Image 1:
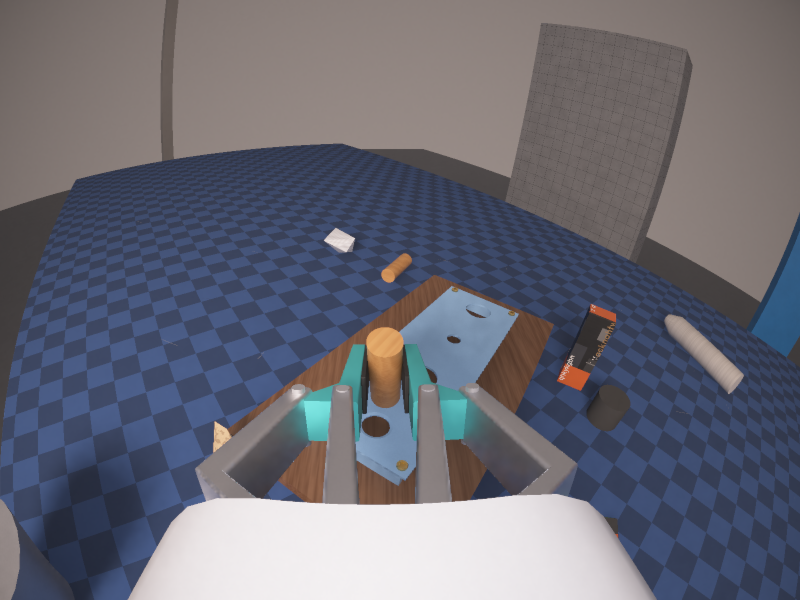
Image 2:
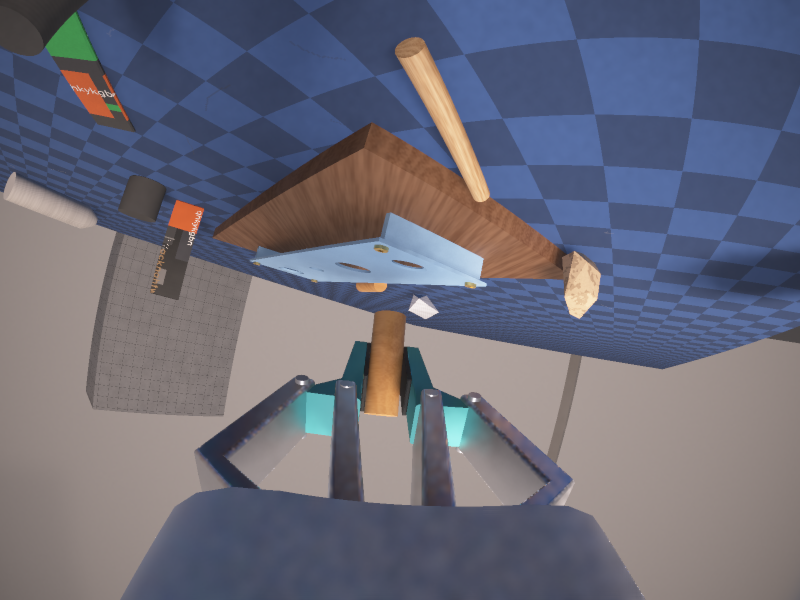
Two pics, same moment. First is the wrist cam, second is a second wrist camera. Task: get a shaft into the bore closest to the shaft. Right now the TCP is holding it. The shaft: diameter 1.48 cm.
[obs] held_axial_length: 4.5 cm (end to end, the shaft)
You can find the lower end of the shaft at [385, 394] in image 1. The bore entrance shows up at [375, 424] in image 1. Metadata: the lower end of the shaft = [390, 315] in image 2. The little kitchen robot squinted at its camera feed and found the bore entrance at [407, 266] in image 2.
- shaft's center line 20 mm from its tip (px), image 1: [385, 374]
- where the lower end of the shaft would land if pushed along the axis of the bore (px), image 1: [380, 425]
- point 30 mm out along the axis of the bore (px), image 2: [393, 328]
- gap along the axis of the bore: 24.5 mm
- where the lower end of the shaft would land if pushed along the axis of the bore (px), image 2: [401, 264]
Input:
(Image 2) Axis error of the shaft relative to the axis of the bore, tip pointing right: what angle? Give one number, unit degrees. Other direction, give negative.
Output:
-7
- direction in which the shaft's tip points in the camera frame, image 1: [-0.03, 0.67, 0.74]
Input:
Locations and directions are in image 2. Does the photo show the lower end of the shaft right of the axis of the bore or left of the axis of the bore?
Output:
left
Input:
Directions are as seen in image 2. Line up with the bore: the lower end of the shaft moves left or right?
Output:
right
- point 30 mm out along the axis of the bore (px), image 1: [381, 387]
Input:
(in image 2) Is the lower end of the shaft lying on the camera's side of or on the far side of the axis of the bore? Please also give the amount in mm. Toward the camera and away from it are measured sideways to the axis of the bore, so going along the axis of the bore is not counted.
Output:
0.0 mm
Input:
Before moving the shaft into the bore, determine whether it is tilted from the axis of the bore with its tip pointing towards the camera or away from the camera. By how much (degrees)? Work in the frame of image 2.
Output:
15° away
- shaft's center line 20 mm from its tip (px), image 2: [386, 358]
